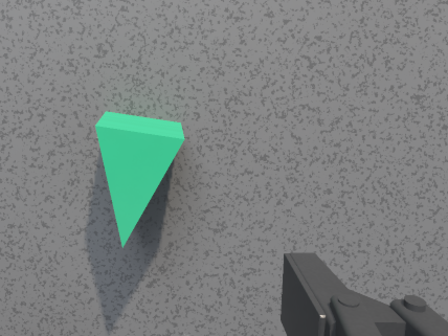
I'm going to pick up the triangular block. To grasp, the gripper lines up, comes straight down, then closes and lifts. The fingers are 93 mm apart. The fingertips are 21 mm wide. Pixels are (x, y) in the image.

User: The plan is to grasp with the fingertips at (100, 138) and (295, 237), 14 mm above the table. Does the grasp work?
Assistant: No.
